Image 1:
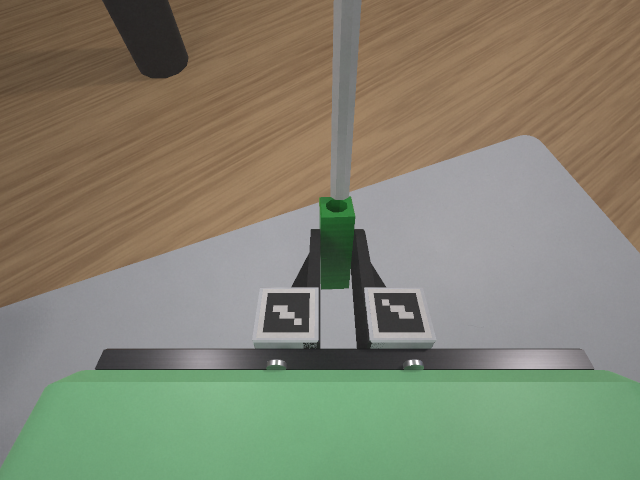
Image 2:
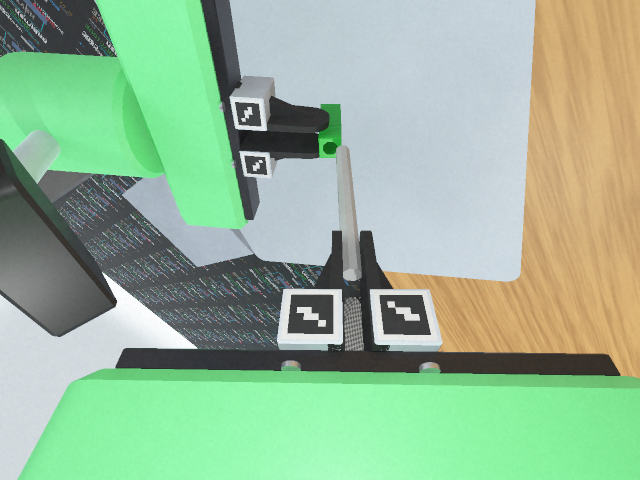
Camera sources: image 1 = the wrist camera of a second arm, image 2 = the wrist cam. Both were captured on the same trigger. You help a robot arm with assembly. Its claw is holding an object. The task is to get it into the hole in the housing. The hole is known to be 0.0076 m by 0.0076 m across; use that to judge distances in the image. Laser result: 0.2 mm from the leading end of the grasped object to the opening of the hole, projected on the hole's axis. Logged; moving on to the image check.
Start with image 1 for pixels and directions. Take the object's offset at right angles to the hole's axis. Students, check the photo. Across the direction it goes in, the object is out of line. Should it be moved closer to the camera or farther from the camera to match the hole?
Closer
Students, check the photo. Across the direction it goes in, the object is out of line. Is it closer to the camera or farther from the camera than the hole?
Farther
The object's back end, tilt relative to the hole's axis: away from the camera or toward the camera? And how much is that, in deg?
Away, 1.3°
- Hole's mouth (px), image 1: (336, 205)
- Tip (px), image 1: (339, 194)
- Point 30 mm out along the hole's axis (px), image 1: (339, 123)
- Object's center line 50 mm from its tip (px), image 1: (346, 38)
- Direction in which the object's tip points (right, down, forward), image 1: [0.01, 0.75, 0.66]
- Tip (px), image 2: (342, 151)
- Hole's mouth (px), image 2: (330, 148)
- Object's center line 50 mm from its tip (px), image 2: (347, 214)
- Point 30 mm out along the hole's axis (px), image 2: (329, 182)
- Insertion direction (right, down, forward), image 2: [0.03, -0.73, 0.68]
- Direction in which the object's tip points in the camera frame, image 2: [0.01, -0.73, 0.69]
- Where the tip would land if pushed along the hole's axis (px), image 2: (342, 151)
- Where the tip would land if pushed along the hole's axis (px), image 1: (339, 195)
